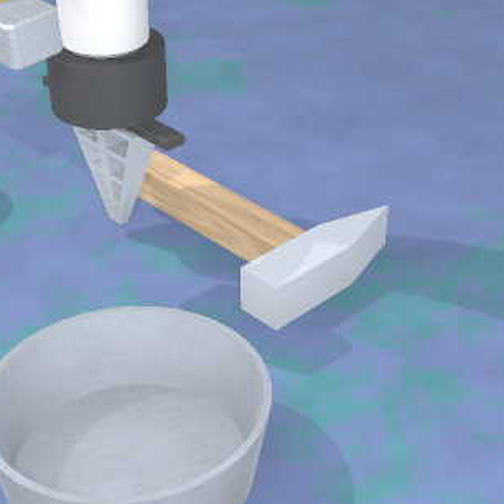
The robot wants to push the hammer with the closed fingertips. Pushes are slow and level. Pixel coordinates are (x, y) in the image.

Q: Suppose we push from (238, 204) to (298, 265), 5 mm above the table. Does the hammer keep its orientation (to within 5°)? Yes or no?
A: No
